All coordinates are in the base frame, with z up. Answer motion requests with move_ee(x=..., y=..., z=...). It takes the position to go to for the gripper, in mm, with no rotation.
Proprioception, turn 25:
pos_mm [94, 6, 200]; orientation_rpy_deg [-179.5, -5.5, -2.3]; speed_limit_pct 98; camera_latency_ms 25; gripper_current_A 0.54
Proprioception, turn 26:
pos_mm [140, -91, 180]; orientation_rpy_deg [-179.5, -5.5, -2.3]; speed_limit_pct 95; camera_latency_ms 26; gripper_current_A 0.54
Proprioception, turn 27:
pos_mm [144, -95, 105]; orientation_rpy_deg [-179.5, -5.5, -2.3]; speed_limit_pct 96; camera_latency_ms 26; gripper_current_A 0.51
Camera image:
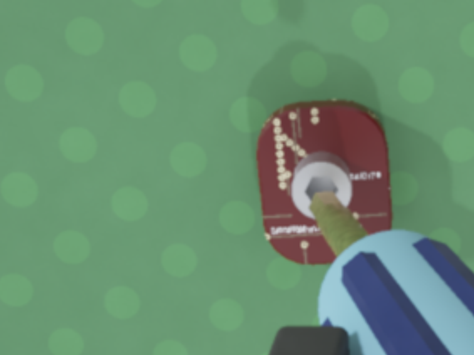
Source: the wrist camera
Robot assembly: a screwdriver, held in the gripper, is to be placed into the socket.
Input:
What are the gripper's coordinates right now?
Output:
[144, -95, 105]
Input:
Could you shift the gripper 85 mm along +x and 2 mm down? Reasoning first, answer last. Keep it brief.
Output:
Now at [144, -95, 105]
Move by [85, 0, -2]
x: 144 + 85 = 229
y: -95 + 0 = -95
z: 105 - 2 = 103
Answer: move_ee(x=229, y=-95, z=103)
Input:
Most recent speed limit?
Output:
96%
